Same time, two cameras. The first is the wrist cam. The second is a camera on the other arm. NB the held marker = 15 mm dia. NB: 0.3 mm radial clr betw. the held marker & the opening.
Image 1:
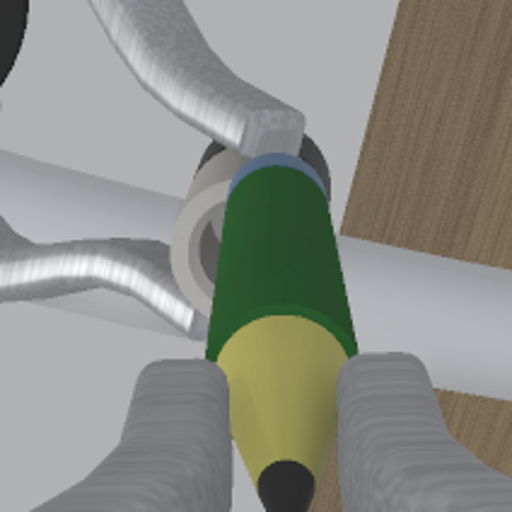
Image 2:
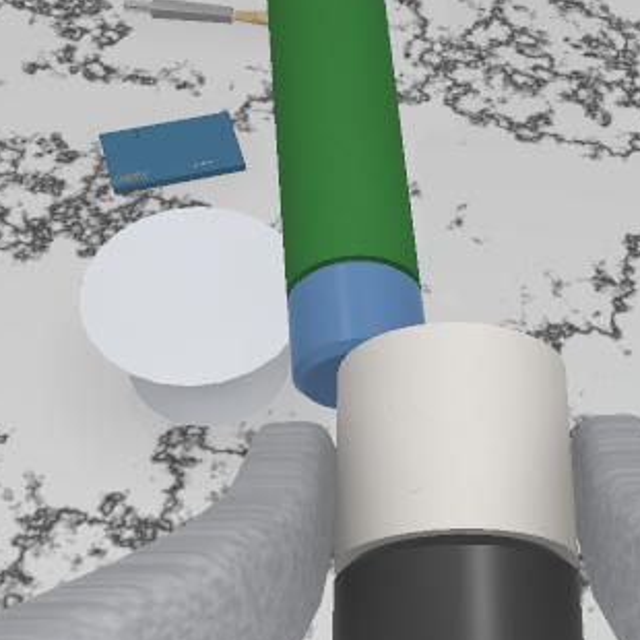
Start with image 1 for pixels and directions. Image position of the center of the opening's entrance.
(248, 255)

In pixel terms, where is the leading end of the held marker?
(276, 202)

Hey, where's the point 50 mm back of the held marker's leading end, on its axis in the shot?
(279, 293)

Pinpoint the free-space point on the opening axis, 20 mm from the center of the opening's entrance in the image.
(238, 302)

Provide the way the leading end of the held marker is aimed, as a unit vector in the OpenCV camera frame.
[-0.04, -0.37, 0.93]

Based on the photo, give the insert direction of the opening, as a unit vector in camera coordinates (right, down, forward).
[0.02, -0.44, 0.90]

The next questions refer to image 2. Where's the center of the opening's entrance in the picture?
(452, 379)

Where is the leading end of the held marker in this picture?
(362, 382)

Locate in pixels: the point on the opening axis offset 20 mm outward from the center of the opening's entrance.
(448, 221)

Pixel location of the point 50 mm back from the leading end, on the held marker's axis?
(329, 35)

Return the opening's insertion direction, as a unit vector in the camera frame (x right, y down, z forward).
[0.04, 0.92, -0.38]

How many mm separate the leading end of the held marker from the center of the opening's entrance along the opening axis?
0.8 mm

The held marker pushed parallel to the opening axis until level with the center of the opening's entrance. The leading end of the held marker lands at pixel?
(362, 389)

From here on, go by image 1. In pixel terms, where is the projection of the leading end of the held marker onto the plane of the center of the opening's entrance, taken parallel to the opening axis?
(277, 200)

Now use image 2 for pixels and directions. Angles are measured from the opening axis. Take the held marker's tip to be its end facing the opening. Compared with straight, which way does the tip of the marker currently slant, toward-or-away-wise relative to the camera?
Toward the camera

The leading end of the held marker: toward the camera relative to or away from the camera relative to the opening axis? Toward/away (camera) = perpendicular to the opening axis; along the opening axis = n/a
away

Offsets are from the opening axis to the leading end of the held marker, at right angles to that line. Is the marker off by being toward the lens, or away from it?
Away from the lens, 2.3 mm.

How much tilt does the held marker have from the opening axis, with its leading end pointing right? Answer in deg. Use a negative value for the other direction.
5.4

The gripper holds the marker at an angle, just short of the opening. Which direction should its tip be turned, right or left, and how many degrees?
Left, 5.4 degrees

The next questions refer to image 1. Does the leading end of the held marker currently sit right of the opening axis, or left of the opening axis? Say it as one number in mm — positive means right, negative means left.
2.6

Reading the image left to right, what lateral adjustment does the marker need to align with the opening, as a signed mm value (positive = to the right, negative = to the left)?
-2.6 mm
